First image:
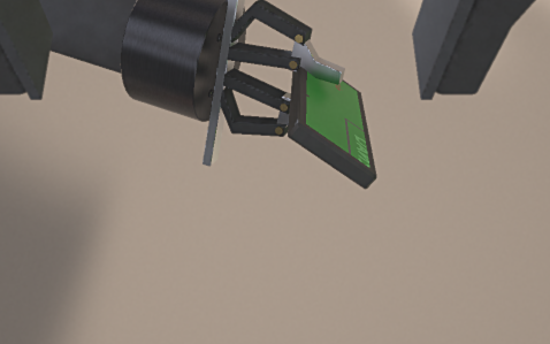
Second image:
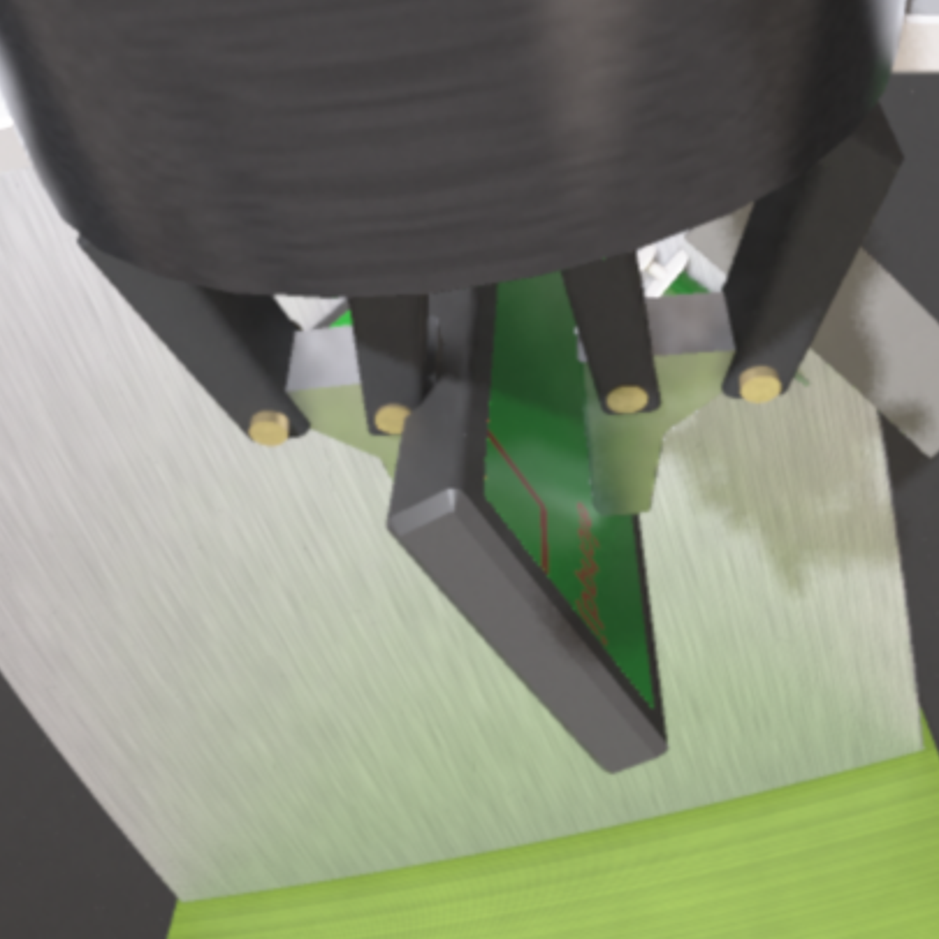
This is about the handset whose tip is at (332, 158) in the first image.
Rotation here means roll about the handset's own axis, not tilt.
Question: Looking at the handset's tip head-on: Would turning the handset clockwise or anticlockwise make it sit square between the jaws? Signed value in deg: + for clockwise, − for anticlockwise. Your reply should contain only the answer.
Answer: -24
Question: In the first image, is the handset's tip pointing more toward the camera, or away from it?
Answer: Toward
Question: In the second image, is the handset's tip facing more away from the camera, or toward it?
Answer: Away
